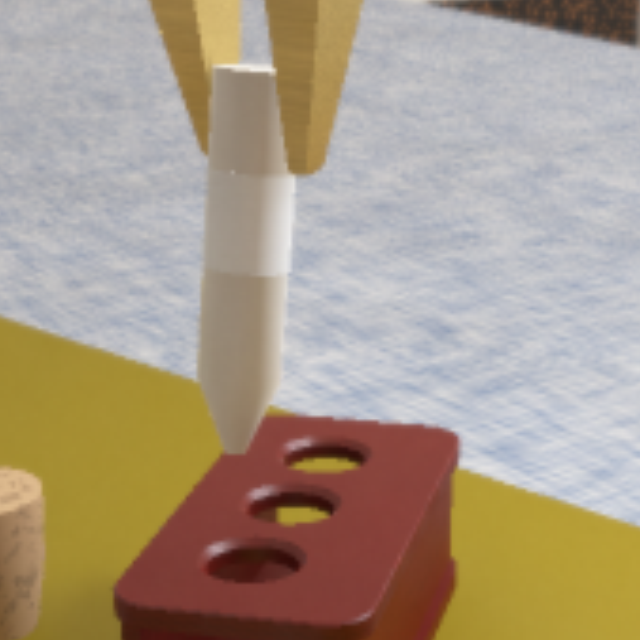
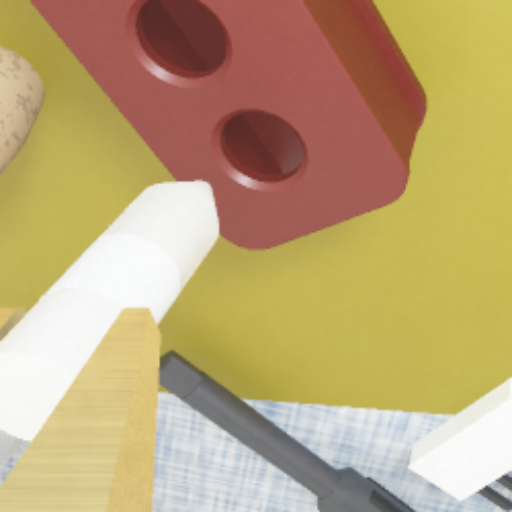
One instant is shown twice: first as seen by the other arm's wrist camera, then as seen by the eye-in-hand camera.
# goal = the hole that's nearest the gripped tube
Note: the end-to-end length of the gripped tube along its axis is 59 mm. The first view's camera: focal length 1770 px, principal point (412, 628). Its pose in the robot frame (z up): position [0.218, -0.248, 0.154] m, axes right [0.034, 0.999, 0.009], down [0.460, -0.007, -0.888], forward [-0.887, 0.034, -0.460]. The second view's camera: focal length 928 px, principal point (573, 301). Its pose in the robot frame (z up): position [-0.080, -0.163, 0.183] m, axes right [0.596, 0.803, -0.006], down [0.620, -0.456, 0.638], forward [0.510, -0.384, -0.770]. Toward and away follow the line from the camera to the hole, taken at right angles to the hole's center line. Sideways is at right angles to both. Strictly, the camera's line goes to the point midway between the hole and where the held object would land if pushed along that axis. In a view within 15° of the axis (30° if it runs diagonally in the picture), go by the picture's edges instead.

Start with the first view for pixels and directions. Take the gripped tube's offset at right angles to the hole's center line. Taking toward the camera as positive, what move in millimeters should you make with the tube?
5.0 mm
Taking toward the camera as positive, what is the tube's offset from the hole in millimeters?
-5.0 mm
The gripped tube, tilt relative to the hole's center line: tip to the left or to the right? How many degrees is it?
Left, 6°
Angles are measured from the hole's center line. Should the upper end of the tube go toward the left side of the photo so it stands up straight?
Yes
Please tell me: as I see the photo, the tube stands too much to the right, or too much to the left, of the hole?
Too much to the left
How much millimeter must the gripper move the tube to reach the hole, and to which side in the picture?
2.2 mm to the right
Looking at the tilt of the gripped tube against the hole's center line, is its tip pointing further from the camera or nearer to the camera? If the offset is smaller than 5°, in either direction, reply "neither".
Nearer
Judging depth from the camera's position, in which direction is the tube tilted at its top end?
Away from the camera's position
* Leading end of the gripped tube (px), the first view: (234, 451)
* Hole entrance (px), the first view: (252, 559)
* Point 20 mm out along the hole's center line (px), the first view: (248, 444)
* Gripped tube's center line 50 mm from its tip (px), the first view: (253, 132)
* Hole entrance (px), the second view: (259, 151)
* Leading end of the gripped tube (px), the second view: (202, 189)
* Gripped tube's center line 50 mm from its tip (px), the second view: (67, 354)
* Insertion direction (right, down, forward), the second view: [0.01, -0.64, 0.77]
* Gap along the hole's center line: 16.9 mm
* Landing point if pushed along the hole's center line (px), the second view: (230, 140)
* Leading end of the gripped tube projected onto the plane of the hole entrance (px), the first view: (238, 547)
